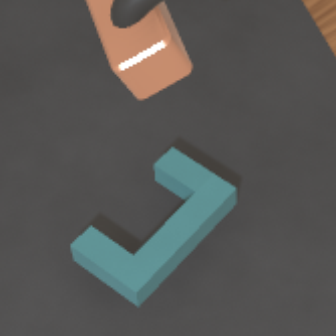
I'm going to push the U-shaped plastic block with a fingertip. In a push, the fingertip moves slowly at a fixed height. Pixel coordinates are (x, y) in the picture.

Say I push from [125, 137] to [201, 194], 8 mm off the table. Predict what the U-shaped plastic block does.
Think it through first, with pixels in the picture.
In the picture, it goes mostly right.
The center of mass is at [163, 229].
The push's line passes above the center of mass.
Pushing right, above the center of mass, turns it clockwise.
Answer: It slides, and turns clockwise by about 30° (seen from above).
